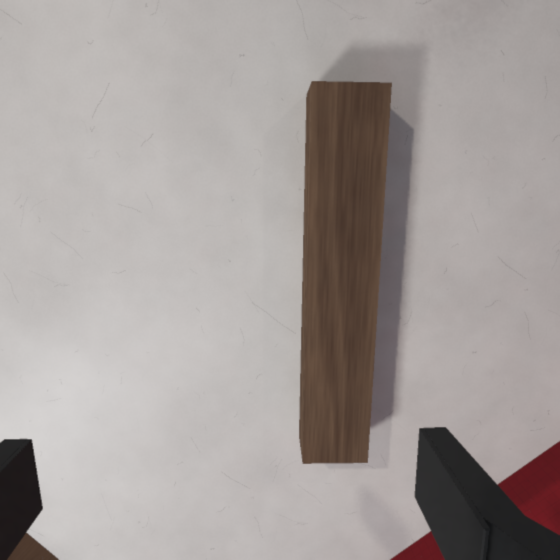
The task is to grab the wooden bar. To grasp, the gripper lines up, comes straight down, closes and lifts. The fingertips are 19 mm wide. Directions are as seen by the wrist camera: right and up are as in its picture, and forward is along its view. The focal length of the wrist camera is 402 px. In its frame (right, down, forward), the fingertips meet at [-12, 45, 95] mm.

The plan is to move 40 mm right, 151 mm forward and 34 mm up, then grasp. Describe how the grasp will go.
It's held firmly, and lifts cleanly.
